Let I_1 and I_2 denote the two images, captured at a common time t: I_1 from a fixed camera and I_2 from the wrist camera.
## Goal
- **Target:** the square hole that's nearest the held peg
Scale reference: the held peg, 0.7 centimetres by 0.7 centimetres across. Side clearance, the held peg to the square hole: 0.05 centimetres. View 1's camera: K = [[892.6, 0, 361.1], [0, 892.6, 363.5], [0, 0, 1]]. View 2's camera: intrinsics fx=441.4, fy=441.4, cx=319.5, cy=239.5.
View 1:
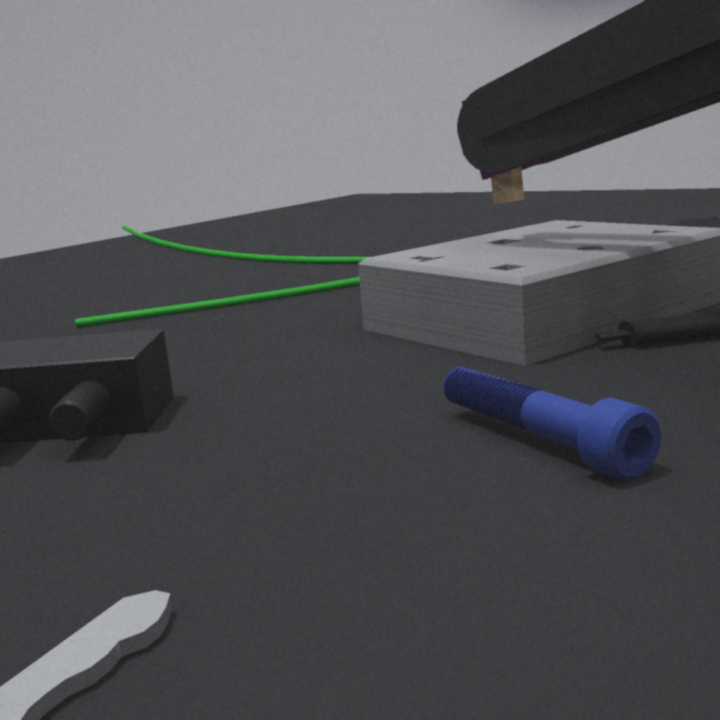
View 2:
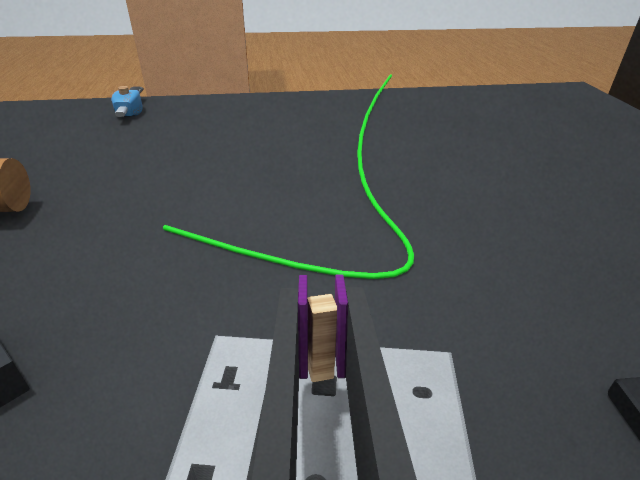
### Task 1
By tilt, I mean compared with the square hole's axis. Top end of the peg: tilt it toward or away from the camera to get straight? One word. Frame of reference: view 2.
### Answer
toward
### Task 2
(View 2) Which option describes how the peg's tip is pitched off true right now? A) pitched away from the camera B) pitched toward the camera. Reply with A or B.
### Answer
B
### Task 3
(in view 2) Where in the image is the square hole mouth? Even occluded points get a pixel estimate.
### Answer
(324, 384)
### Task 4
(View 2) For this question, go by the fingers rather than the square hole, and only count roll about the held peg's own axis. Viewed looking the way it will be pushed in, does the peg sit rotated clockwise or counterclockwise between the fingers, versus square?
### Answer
counterclockwise
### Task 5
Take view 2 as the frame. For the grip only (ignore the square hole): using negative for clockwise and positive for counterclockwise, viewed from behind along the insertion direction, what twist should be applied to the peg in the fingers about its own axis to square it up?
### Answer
-12°
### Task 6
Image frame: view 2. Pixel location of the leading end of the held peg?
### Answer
(320, 371)
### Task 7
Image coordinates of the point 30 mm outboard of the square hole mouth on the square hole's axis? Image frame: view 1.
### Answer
(499, 139)
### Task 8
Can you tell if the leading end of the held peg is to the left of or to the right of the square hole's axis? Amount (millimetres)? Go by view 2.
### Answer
1.4 mm left
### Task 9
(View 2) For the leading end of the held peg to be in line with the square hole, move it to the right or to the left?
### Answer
right
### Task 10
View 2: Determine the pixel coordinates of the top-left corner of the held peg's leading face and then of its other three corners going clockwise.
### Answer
(306, 364), (328, 360), (334, 378), (311, 382)
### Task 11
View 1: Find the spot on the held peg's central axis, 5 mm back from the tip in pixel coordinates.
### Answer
(507, 184)
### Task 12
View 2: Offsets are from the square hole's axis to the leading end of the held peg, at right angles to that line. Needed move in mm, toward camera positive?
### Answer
-3.8 mm
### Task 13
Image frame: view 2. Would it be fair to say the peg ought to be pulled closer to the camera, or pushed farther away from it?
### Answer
pushed
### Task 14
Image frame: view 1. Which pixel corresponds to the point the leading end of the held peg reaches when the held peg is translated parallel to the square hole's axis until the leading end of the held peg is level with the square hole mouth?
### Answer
(510, 242)
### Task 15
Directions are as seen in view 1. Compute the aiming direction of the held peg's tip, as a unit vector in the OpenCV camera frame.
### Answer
[0.14, 0.97, 0.19]
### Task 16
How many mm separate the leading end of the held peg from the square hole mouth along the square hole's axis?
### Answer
12.2 mm
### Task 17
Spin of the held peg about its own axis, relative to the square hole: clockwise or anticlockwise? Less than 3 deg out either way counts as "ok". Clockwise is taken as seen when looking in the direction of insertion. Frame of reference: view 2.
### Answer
anticlockwise
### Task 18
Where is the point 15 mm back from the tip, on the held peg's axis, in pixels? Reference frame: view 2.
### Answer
(321, 335)
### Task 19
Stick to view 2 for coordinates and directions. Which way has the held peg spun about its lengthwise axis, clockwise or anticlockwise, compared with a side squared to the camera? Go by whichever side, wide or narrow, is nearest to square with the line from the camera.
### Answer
anticlockwise
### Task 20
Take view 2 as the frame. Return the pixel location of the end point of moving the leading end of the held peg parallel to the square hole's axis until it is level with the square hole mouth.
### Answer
(319, 395)
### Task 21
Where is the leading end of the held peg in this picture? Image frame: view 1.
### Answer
(509, 201)
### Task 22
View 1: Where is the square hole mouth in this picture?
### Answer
(504, 241)
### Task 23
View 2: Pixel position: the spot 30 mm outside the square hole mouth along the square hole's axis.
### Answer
(326, 322)
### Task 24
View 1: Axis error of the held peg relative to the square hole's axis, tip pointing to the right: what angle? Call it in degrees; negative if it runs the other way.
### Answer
4
